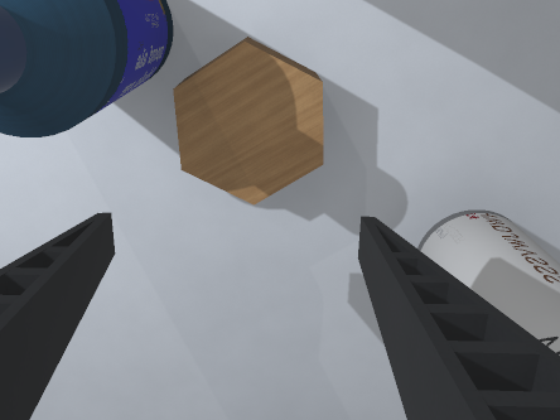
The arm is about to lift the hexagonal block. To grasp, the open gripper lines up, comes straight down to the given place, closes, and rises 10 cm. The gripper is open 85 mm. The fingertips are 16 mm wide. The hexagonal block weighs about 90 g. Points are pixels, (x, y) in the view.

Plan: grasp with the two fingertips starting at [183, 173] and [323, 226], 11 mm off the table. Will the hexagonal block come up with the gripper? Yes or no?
No
